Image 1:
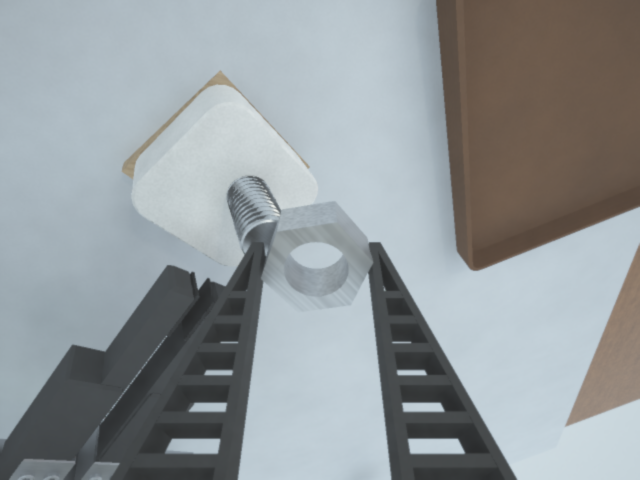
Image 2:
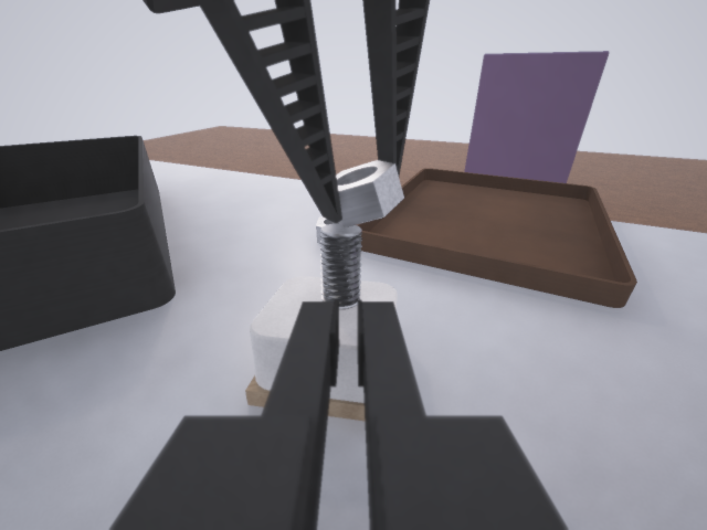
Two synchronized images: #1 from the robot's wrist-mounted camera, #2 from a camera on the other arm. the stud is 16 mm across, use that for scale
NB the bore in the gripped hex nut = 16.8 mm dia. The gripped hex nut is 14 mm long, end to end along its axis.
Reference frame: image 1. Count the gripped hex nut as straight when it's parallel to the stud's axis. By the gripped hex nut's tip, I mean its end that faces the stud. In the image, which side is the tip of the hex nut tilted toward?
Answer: Right
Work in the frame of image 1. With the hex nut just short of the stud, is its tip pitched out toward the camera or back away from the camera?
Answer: Back away from the camera
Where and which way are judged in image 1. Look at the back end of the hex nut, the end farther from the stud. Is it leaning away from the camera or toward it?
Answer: Toward it
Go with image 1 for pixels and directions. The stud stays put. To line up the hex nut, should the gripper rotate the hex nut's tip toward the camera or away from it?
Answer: Rotate the tip 14° toward the camera.
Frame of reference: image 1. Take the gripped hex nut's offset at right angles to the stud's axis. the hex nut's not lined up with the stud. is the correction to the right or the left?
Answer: to the left
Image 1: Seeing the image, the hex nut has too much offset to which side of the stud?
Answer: The right
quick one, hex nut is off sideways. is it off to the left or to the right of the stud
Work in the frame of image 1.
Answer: to the right
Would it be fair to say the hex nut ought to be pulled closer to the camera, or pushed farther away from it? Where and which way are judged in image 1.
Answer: pulled
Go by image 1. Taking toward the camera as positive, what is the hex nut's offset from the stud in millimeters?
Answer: -4 mm
